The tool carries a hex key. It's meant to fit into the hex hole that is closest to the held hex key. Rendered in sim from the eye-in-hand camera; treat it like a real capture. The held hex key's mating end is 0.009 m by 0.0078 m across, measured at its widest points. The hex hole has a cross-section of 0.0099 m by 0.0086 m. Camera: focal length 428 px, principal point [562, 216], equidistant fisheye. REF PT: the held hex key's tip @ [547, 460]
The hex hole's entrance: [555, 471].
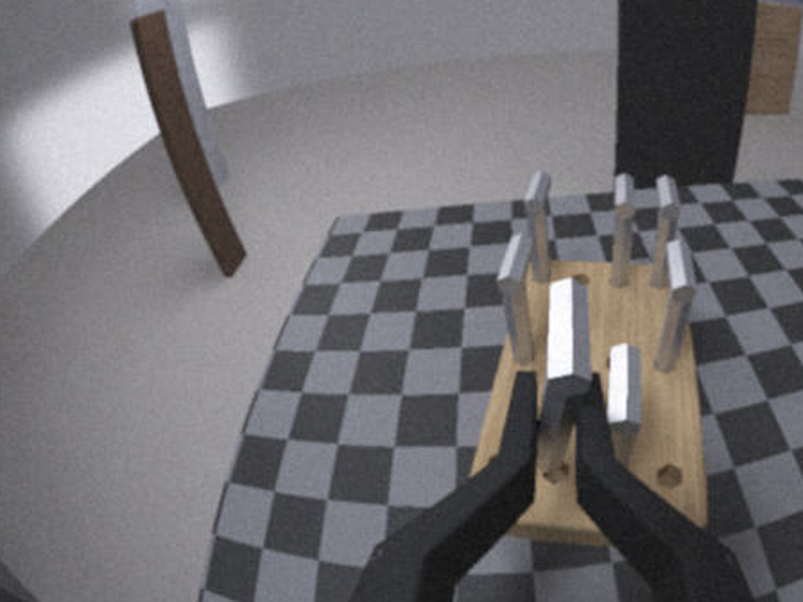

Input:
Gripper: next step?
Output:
Tilt the hex key's rear end 7° left and 5° away from the camera, pivoting on its tip. Twist it 6° clockwise, as seen from its rear end. Shift the hex key 2.2 mm right and 3.3 mm away from the camera. Then push it straight in.
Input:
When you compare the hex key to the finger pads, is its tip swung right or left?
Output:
left
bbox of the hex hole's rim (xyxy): [542, 459, 569, 484]
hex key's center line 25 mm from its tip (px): [554, 427]
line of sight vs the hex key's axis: 20°
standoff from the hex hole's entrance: 17.6 mm
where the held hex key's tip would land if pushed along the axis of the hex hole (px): [550, 480]
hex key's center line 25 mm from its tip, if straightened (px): [541, 420]
